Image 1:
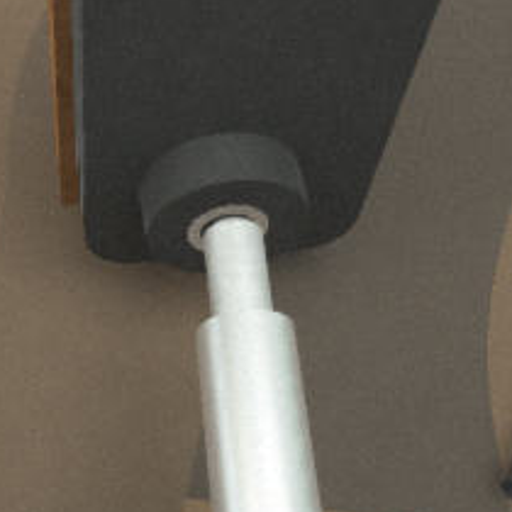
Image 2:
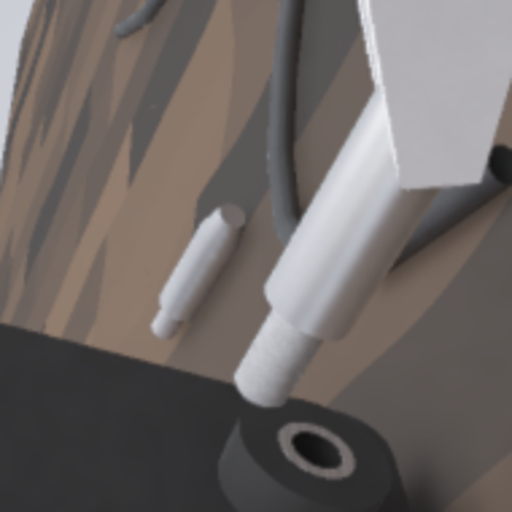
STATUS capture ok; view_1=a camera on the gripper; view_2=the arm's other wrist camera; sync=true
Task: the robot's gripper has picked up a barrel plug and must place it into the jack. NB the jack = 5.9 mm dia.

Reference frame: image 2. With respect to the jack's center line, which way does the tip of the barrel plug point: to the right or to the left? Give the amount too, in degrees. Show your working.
Tip at (257, 393)
20 mm back along its center line: (355, 230)
If it were straight, that would be at (341, 218)
The difference has a component of 17.1 px to the right
At about 11.57 px/mm, that's 17.1 / 11.57 = 1.5 mm
Its rear end leans asin(1.5 / 20) = 4° that way, so its tip points to the left
So: 4° left
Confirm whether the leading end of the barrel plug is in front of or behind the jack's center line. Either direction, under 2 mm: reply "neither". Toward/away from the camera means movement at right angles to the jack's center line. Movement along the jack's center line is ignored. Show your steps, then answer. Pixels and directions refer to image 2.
Image 2: tip at (257, 393), jack at (317, 450)
Image 1: tip at (231, 227), jack at (227, 229)
Let g be the gap along the axis, d the offset away from image 2's camera, and s the offset to the right in image 2
s ≈ -7.9 mm
In image 2 it looks 2.1 mm out along the axis: 0.84 g + 0.55 d + 0.02 s = 2.1
In image 1 it looks 0.4 mm across the axis (right is positive): 0.81 d - 0.59 s = 0.4
Solving: g = 6.1 mm, d = -5.3 mm
So: in front
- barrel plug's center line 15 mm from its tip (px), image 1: (249, 372)
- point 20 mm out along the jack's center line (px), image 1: (262, 400)
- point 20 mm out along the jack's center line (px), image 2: (401, 295)
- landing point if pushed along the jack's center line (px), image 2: (234, 440)
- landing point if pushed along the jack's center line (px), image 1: (221, 177)
